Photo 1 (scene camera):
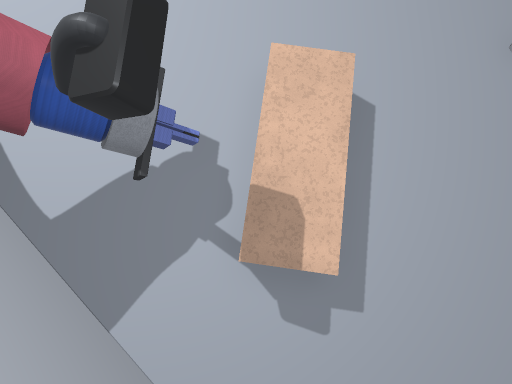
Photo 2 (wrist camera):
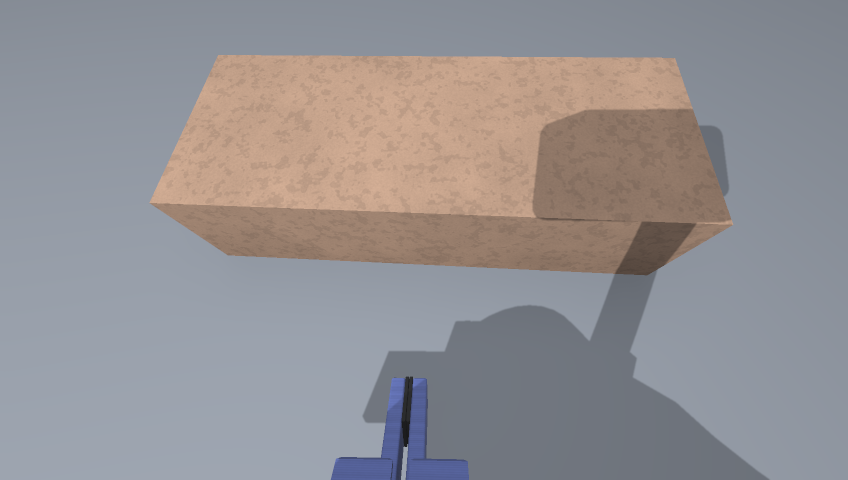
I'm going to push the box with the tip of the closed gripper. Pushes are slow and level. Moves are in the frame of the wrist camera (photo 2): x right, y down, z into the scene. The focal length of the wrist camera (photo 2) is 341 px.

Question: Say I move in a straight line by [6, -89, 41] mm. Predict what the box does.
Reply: It slides along with almost no turn.

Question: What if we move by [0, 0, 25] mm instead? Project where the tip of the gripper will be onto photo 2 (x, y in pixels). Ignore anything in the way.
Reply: [412, 363]

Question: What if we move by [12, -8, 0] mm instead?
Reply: [447, 366]
